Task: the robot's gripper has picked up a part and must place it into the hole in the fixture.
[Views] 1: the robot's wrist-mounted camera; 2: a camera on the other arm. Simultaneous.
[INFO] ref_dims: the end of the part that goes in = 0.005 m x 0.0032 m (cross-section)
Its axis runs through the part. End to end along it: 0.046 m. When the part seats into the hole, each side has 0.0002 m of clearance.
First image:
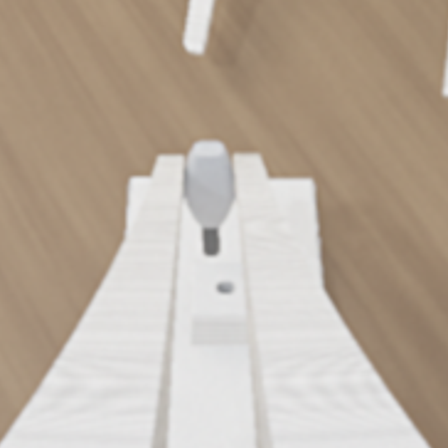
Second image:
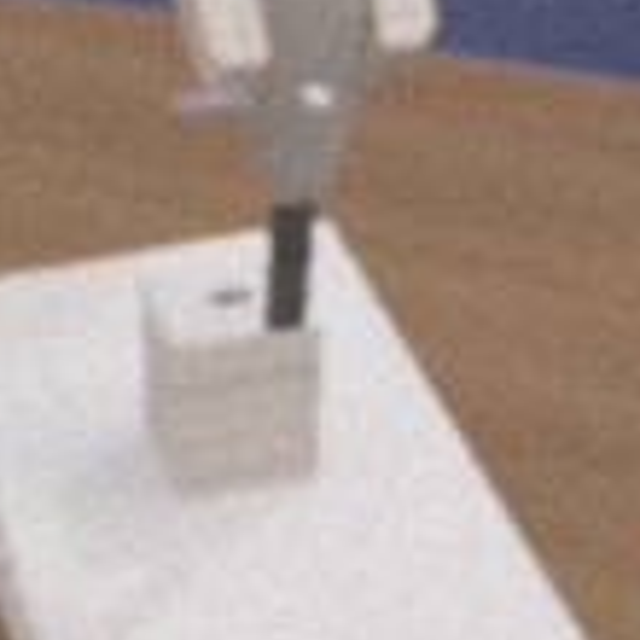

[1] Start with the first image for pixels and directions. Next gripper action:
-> Tilt the part's rear end 3° to the right, pivoting on its tip. Move the part 4.6 mm to the right and 8.9 mm nearer to the camera. Then push it straight in.
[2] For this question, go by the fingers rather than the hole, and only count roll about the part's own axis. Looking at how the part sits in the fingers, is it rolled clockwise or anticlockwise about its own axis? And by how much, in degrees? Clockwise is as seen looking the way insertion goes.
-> Hard to tell from this view: probably between 23° clockwise and 11° anticlockwise. I'd look again from closer, or from another side.
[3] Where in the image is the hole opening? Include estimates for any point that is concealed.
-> (225, 287)
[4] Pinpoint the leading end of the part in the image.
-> (211, 251)
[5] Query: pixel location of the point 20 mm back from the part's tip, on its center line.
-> (210, 212)
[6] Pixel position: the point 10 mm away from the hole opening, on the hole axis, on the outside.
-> (227, 270)
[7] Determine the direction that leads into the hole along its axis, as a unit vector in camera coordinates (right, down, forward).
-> [-0.03, 0.63, 0.77]
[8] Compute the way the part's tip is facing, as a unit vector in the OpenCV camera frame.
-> [0.02, 0.63, 0.77]
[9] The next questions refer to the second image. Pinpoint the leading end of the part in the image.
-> (285, 322)
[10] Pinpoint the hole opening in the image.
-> (229, 297)
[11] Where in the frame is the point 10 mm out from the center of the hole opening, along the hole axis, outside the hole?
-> (228, 219)
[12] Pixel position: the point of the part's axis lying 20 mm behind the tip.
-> (296, 157)
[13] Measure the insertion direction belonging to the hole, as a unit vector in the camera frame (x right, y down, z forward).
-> [0.05, 0.75, 0.66]
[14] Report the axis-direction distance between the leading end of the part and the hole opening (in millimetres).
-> 1.9
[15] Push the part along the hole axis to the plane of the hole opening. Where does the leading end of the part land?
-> (285, 337)
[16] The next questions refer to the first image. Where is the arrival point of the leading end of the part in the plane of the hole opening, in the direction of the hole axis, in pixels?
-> (211, 255)
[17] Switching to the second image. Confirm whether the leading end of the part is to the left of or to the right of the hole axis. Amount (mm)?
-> 6.1 mm right
